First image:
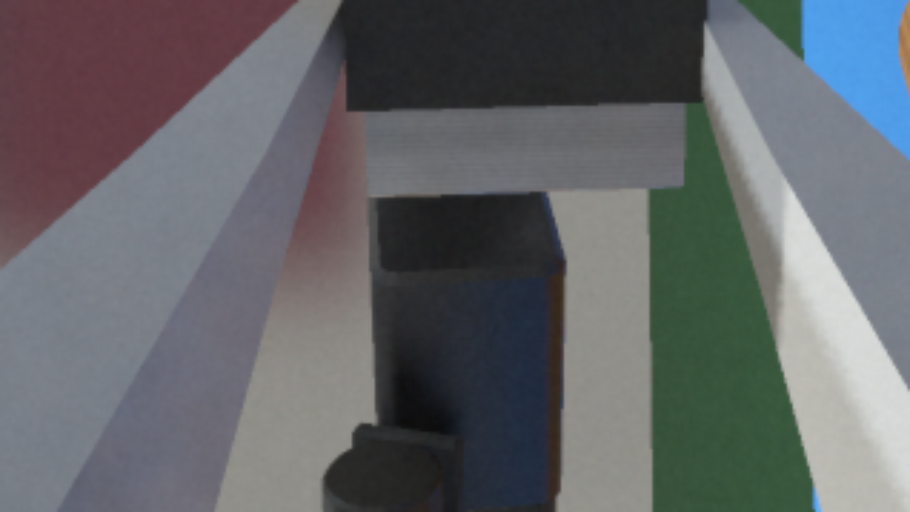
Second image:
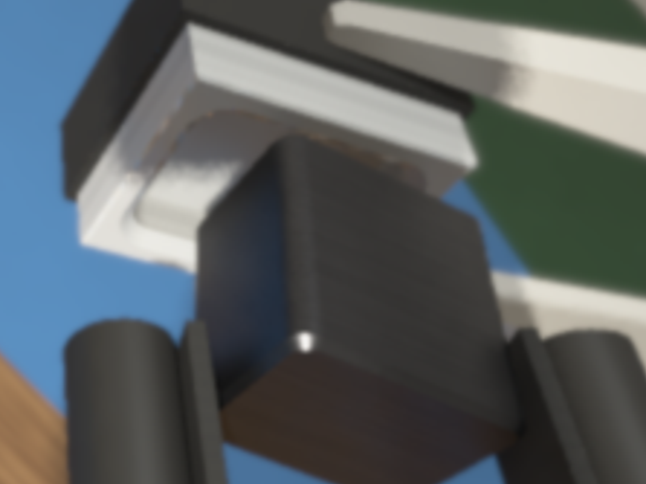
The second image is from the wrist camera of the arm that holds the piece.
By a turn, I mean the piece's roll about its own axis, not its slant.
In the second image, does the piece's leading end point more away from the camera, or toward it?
away
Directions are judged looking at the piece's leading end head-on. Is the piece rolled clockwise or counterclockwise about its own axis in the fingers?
counterclockwise
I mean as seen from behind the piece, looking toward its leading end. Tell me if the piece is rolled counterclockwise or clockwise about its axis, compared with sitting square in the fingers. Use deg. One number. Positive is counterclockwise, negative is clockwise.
-22.1
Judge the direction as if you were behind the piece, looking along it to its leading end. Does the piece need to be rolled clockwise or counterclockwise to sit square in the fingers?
counterclockwise
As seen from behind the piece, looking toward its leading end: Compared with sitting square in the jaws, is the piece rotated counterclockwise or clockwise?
clockwise
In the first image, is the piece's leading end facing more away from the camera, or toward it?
toward
